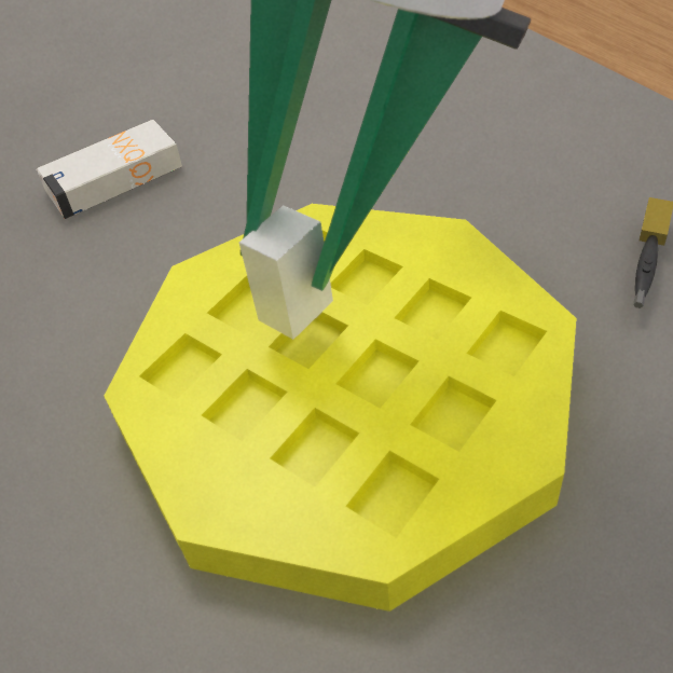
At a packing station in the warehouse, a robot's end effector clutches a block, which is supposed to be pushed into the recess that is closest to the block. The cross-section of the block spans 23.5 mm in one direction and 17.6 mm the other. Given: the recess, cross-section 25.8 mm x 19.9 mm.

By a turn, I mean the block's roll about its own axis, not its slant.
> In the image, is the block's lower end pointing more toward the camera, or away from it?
Away
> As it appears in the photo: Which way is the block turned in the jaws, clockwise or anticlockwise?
Clockwise
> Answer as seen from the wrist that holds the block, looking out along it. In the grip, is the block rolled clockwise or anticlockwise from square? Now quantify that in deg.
Clockwise, 16 deg
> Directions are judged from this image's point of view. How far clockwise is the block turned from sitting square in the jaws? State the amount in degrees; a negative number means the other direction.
16
